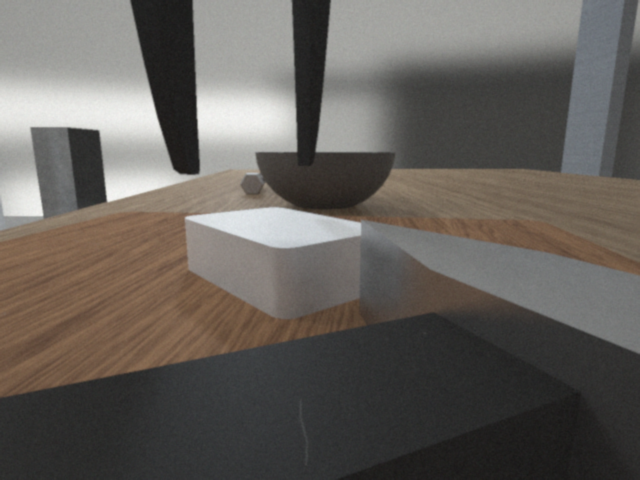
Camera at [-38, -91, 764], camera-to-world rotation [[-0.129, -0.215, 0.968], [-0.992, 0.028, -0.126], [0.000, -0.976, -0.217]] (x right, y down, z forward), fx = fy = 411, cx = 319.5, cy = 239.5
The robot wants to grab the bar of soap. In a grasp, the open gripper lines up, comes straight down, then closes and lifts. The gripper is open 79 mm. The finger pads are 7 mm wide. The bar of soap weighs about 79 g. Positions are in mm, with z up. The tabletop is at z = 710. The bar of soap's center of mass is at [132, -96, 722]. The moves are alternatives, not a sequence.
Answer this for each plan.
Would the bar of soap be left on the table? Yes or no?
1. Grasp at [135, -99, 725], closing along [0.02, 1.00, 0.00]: Yes
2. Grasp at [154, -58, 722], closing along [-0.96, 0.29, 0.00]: Yes
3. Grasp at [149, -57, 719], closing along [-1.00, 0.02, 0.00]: Yes
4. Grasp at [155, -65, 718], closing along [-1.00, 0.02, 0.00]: Yes
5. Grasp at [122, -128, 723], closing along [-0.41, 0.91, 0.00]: Yes
